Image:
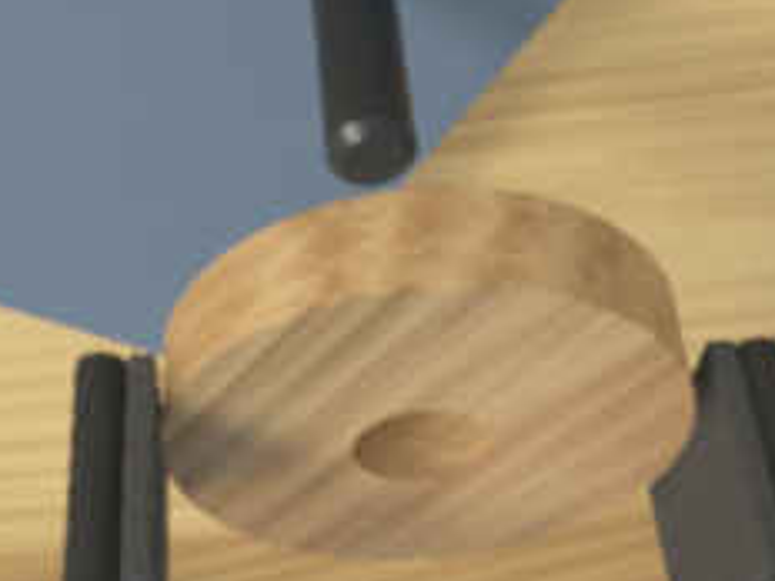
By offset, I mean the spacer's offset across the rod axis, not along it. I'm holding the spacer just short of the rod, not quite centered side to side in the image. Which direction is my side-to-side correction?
Leftward.
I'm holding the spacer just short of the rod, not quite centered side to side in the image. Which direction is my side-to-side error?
Rightward.
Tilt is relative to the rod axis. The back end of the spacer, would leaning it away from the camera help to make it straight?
No
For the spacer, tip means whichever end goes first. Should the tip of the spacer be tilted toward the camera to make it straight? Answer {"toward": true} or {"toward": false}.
{"toward": false}
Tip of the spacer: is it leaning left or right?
Right.
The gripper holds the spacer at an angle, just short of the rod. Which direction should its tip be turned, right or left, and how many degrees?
Left, 2 degrees
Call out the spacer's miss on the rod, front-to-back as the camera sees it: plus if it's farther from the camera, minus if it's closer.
-3 mm
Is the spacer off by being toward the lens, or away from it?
Toward the lens, 3 mm.
